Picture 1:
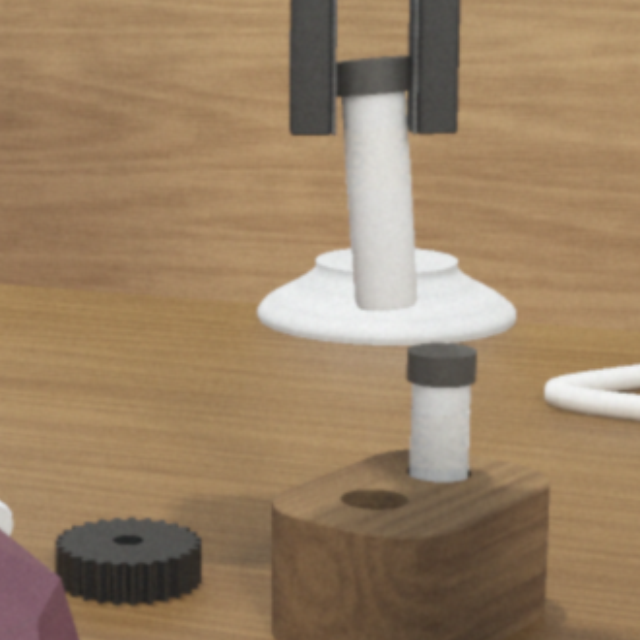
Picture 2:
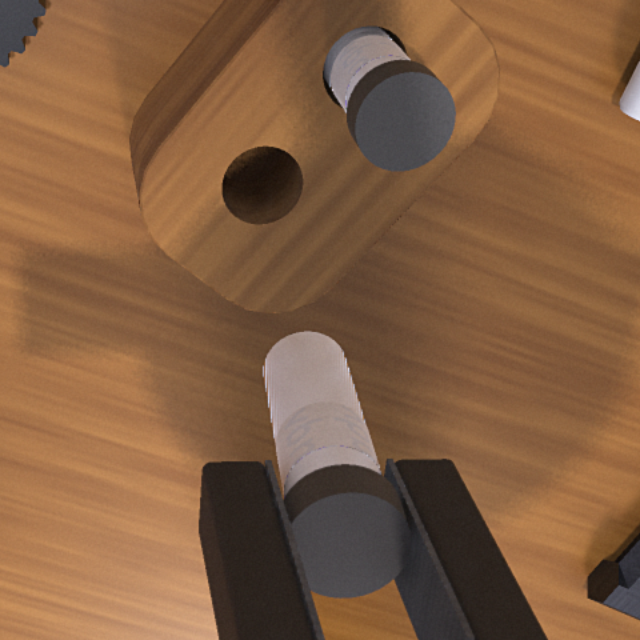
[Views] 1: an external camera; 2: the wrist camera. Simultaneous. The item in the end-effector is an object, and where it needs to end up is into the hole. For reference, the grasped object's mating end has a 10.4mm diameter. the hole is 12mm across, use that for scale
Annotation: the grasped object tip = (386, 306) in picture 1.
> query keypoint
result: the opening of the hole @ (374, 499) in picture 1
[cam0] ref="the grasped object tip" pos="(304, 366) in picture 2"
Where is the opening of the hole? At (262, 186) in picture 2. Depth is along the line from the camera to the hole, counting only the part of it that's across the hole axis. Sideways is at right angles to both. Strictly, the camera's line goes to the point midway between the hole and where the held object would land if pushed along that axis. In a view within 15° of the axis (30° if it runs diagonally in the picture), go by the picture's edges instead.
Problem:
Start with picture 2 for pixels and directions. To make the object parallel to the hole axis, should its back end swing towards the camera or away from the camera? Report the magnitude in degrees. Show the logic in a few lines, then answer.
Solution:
If it were straight, the object would be seen about 30° from end-on
It's seen about 26° from end-on
Its back end leans 30 - 26 = 4° towards the camera, so its tip points away from the camera
=> away, 4°

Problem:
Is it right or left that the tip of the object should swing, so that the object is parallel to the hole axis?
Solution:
left

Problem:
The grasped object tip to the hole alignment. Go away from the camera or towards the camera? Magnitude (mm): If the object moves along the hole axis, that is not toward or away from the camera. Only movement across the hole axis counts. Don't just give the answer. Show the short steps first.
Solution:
Picture 2: tip at (304, 366), hole at (262, 186)
Picture 1: tip at (386, 306), hole at (374, 499)
Let g be the gap along the axis, d the offset away from picture 2's camera, and s the offset to the right in picture 2
s ≈ -3.4 mm
In picture 2 it looks 22.7 mm out along the axis: 0.38 g + 0.92 d + 0.02 s = 22.7
In picture 1 it looks 32.4 mm out along the axis: 0.95 g - 0.26 d + 0.15 s = 32.4
Solving: g = 37.2 mm, d = 9.4 mm
=> towards, 9.4 mm
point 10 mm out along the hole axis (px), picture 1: (375, 445)
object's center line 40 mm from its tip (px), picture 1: (371, 66)
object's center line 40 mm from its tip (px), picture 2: (345, 539)
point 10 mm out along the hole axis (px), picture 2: (272, 211)
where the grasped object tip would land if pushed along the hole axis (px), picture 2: (261, 248)
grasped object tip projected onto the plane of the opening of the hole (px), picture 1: (382, 516)

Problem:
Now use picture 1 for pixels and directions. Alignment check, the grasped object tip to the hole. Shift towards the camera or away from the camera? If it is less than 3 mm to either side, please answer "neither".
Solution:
away

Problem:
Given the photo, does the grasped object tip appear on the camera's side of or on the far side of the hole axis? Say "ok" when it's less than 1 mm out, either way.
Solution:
camera's side

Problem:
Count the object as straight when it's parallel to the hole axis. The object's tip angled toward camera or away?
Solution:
toward
